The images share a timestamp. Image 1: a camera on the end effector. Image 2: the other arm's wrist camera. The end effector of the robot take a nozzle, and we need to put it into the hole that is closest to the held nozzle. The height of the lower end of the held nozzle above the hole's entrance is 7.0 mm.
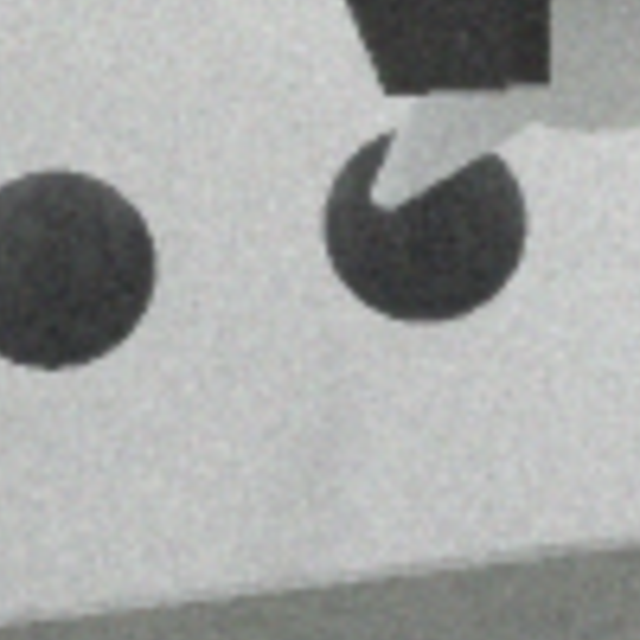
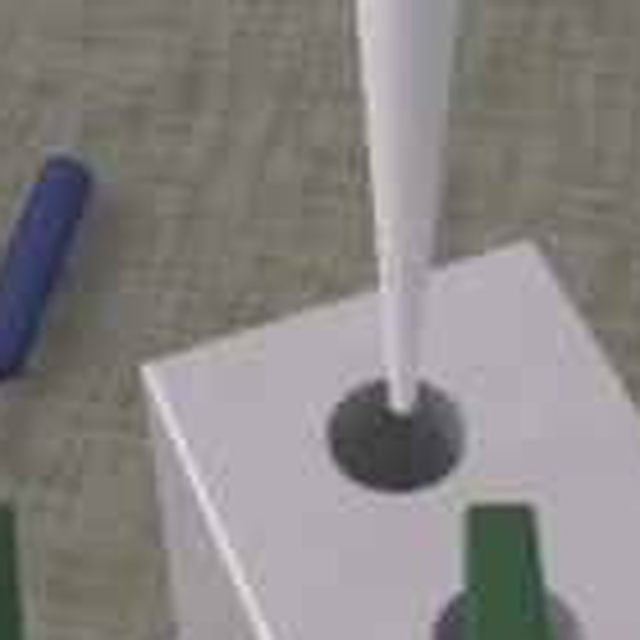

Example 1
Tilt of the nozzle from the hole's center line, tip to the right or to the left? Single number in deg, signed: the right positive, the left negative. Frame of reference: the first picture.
-12
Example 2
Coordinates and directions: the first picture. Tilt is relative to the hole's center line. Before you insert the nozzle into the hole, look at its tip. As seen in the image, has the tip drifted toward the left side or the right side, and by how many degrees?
The left side, 12 degrees
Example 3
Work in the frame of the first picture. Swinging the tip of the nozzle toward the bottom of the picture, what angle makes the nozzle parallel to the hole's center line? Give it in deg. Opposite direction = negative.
4
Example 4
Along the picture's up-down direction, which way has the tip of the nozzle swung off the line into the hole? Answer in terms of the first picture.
Upward
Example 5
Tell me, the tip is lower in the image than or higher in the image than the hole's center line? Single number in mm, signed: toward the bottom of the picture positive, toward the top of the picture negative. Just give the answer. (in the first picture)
-0.1
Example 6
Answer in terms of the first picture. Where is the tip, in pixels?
(387, 193)
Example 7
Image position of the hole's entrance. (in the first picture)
(425, 223)
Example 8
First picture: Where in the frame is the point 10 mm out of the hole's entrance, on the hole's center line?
(418, 182)
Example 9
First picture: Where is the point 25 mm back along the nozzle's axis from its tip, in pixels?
(463, 106)
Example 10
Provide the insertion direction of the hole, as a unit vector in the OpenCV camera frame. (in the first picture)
[0.01, 0.19, 0.98]
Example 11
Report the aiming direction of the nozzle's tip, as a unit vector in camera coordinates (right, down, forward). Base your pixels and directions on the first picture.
[-0.20, 0.12, 0.97]
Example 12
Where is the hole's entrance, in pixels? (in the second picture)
(397, 434)
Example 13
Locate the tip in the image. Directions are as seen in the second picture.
(402, 405)
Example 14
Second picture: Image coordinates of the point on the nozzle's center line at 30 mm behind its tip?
(406, 118)
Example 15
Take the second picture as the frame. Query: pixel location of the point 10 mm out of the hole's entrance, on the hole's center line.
(397, 366)
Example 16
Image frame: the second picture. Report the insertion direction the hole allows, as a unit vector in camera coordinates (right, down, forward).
[-0.01, 0.68, 0.73]
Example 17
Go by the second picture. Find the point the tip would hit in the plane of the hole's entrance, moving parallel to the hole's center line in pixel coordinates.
(402, 452)
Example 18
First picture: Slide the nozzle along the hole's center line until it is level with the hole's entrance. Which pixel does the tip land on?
(393, 221)
